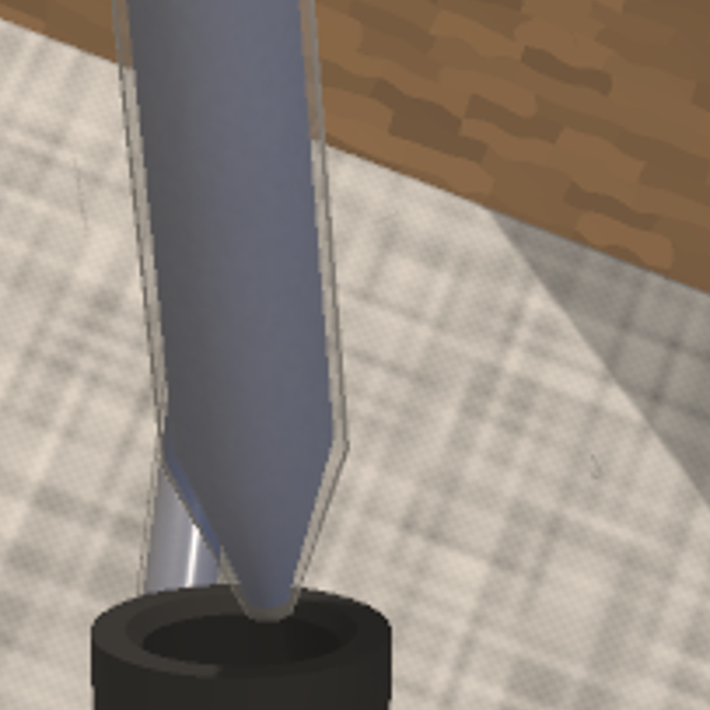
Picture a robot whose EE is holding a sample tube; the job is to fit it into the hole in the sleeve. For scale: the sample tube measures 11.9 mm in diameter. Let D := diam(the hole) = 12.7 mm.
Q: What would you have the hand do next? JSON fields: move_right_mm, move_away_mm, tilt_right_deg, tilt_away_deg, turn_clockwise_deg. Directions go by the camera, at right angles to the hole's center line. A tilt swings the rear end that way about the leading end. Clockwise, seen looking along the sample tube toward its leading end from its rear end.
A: {"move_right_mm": -1.8, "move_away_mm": -1.7, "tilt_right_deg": 5, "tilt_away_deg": 4, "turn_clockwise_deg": 0}
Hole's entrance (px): (241,628)
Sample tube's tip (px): (269,612)
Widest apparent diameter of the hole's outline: 198 px
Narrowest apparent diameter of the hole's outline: 62 px
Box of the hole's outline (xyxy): [142, 598, 340, 660]
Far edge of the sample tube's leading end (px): (269,603)
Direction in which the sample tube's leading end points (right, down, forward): [0.09, 0.91, 0.39]
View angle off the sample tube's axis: 68°
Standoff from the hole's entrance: 1 mm
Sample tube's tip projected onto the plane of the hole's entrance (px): (269,620)
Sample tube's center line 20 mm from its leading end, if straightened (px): (269,305)
